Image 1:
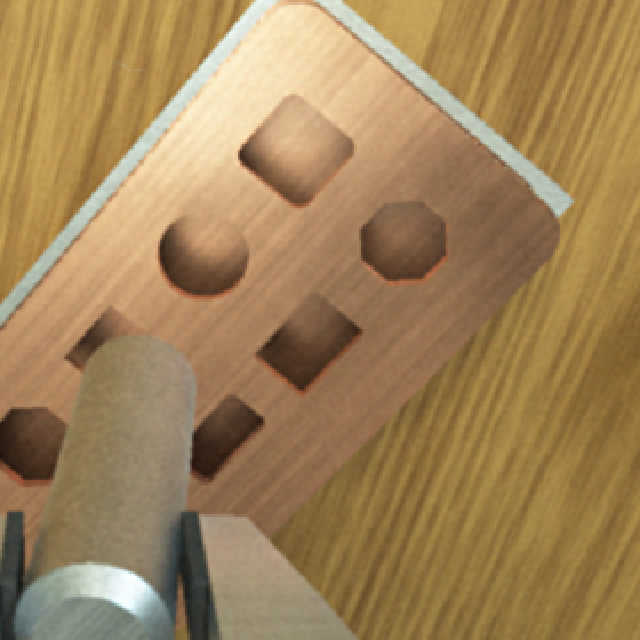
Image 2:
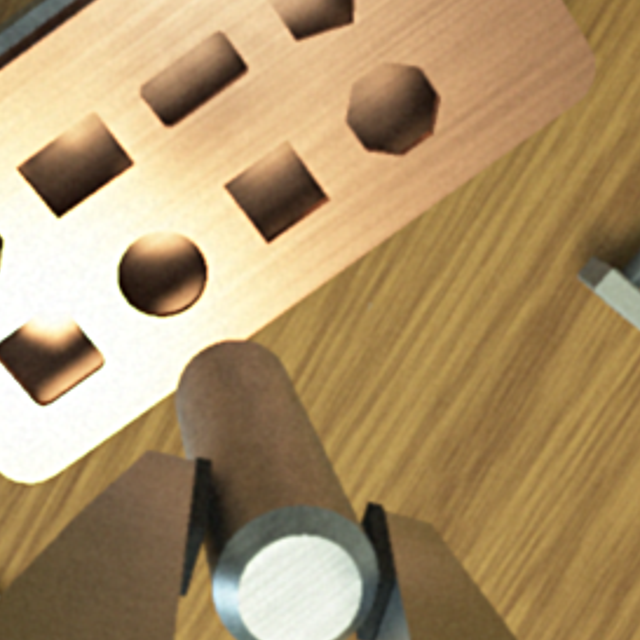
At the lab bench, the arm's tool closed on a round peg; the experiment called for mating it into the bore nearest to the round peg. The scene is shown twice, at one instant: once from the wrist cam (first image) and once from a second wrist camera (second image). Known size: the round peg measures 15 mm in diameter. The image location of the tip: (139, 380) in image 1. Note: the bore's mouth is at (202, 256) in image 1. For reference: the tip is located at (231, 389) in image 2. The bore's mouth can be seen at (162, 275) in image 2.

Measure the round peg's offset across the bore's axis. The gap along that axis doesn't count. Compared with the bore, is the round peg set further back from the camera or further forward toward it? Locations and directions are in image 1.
Further back
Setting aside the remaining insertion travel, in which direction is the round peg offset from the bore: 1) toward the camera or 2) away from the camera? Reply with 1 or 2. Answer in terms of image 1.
2
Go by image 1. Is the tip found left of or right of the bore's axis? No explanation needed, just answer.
Left
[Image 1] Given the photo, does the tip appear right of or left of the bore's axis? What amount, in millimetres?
Left, 3.9 mm
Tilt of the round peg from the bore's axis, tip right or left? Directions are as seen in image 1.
Left
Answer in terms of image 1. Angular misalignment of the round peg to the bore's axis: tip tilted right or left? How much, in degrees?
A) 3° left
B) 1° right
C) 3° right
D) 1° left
A
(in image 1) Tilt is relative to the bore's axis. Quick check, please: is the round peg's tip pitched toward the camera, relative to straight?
Yes
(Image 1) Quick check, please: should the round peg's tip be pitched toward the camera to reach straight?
No
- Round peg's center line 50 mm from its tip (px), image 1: (98, 607)
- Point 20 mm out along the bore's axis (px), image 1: (194, 289)
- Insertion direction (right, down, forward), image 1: [0.15, -0.27, 0.95]
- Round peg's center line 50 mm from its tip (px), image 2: (289, 563)
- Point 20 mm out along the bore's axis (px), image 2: (171, 318)
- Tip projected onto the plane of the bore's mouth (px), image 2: (196, 261)
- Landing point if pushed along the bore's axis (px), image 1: (173, 275)
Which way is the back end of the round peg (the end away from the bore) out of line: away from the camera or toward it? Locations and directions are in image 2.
Toward it
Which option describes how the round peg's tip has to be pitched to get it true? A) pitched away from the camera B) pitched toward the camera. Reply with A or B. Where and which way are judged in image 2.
B
